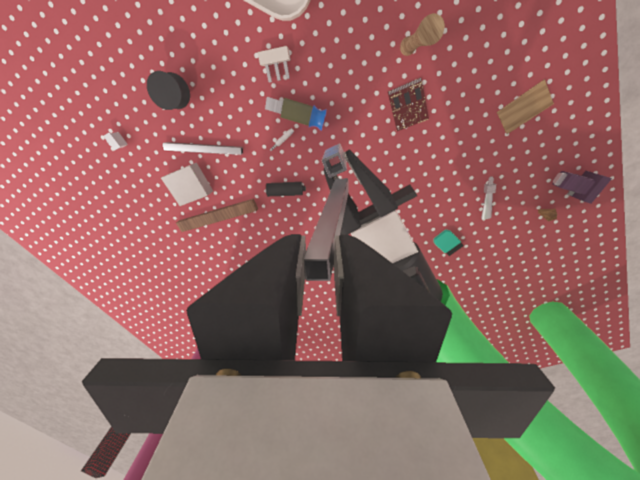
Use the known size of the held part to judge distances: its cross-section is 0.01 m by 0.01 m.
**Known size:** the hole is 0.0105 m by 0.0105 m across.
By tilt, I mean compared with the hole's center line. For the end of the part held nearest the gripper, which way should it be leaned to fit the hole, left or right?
right
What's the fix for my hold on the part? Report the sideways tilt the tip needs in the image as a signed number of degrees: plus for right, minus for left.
-4°
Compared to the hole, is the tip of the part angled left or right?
Right.
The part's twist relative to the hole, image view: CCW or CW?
CW
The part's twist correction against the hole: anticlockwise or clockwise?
The twist correction is anticlockwise.
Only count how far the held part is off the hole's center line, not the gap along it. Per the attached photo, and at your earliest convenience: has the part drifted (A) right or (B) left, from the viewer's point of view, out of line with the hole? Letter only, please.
A
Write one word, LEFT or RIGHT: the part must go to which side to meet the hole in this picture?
LEFT
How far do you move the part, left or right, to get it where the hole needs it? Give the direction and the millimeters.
6.2 mm left
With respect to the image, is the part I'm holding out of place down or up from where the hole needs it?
down
